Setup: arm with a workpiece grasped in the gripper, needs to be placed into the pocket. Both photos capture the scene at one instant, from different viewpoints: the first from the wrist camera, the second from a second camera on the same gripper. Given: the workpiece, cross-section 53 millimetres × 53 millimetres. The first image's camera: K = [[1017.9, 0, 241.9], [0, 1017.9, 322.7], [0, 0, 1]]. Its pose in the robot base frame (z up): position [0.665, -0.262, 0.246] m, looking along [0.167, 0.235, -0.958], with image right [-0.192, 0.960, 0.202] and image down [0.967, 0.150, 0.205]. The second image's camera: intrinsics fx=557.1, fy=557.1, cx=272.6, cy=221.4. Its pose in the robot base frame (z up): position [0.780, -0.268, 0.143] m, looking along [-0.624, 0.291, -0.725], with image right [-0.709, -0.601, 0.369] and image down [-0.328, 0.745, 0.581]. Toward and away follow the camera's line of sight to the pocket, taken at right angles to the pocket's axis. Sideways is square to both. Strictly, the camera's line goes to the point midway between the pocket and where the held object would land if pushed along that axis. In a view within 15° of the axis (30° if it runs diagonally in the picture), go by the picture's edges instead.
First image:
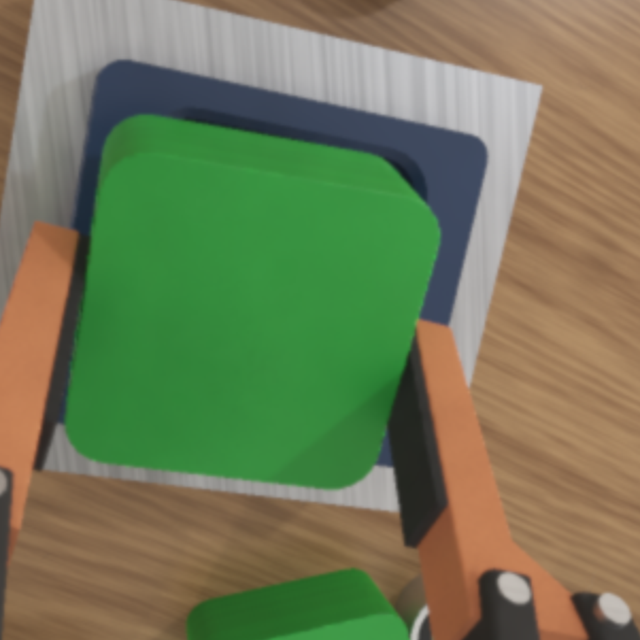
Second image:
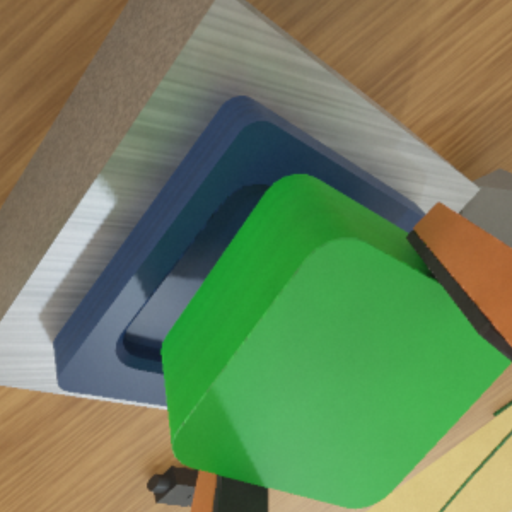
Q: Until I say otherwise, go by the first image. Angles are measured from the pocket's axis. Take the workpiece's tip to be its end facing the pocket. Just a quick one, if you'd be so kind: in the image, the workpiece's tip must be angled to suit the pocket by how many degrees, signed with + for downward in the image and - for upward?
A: +12°

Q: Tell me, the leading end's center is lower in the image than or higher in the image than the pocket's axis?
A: higher

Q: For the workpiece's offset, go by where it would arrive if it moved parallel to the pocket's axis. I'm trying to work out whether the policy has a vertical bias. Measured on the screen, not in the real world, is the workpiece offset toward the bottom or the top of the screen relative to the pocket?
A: Top

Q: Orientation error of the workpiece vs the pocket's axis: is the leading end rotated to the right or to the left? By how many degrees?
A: 6 deg right

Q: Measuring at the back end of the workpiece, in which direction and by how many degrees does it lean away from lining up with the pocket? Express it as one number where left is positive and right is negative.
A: +6°

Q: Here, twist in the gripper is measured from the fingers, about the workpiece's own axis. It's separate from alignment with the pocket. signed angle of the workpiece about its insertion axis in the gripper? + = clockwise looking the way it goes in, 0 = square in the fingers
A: -6°

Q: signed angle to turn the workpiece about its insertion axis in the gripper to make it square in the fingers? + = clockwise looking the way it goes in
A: +6°

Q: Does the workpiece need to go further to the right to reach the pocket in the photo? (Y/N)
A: Y

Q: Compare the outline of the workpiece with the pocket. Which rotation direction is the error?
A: Counterclockwise
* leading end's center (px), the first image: (233, 276)
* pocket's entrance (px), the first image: (268, 276)
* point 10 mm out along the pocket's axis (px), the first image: (280, 284)
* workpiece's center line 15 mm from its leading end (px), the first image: (241, 308)
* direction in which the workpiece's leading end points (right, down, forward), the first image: [-0.10, -0.40, 0.91]
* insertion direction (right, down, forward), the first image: [-0.20, -0.21, 0.96]
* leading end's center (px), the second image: (312, 311)
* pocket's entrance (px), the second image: (265, 303)
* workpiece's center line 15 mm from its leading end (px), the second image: (335, 355)
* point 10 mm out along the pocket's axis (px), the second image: (281, 333)
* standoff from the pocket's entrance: 1.23 cm
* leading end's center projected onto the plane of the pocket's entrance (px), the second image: (291, 275)
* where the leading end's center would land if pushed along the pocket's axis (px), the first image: (220, 266)

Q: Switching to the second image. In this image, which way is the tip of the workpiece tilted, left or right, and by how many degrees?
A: Right, 3 degrees

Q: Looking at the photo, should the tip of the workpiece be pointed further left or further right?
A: It should be pointed further left.
